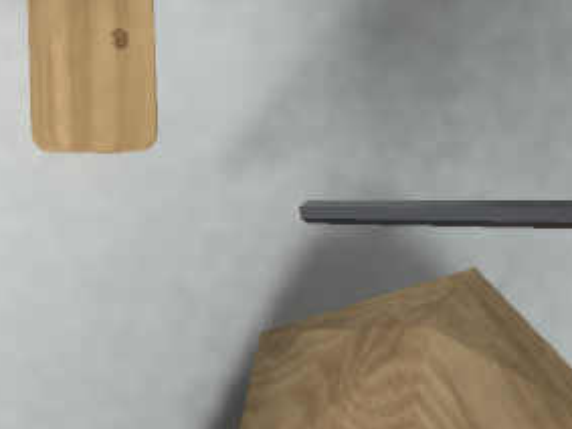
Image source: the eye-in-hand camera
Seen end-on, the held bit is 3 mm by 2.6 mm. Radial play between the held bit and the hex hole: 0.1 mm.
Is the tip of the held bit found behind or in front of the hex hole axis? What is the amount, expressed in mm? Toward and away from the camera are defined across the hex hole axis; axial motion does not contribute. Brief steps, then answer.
Leading end at (306, 212), hex hole at (119, 38)
Gap along the axis ≈ 29.5 mm
Pushed straight in, it lands at (178, 220)
Its miss has a component of 27.7 px away from the viewer
Scale that way ≈ 5.9 px/mm
Offset = 27.7 / 5.9 = 4.7 mm
So: 4.7 mm behind
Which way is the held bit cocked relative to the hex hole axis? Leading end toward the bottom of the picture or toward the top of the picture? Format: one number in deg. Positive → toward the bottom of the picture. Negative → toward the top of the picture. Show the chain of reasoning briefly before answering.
Leading end at (306, 212)
30 mm back along its center line: (471, 213)
If it were straight, that would be at (474, 201)
The difference has a component of 11.3 px toward the bottom of the picture
At about 8.71 px/mm, that's 11.3 / 8.71 = 1.3 mm
Its tail end leans asin(1.3 / 30) = 2° that way, so its leading end points toward the top of the picture
So: -2
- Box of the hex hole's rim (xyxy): [110, 27, 128, 49]
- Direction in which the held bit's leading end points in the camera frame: [-0.70, 0.02, 0.71]
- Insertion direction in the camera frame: [-0.71, 0.07, 0.70]
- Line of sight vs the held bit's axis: 39°
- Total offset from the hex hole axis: 27.7 mm
